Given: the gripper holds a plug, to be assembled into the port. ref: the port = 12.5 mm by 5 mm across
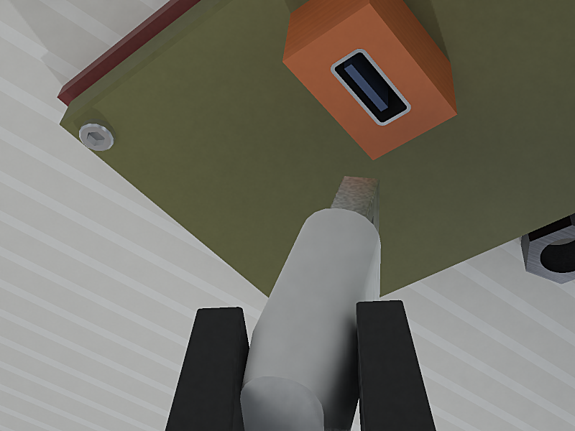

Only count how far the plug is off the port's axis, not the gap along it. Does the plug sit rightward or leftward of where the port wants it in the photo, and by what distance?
Leftward, 1 mm
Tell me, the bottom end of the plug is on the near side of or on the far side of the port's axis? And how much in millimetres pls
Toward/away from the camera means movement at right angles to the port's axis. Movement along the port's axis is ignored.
0 mm
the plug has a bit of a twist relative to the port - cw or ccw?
cw
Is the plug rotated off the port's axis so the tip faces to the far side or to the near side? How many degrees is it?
Far side, 12.9 degrees
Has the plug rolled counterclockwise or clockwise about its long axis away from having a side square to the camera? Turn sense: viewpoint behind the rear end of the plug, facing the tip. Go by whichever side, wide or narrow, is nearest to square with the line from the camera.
Counterclockwise
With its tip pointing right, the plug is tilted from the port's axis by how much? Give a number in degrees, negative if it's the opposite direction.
9.4
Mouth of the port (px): (371, 88)
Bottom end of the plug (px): (361, 219)
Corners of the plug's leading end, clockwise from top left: (342, 174), (380, 178), (378, 261), (343, 257)
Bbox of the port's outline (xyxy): [333, 50, 408, 123]
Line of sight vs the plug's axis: 32.6 degrees
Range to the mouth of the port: 11.4 cm
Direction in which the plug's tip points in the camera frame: [0.26, -0.50, 0.83]
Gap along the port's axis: 28 mm
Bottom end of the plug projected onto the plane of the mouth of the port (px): (364, 89)
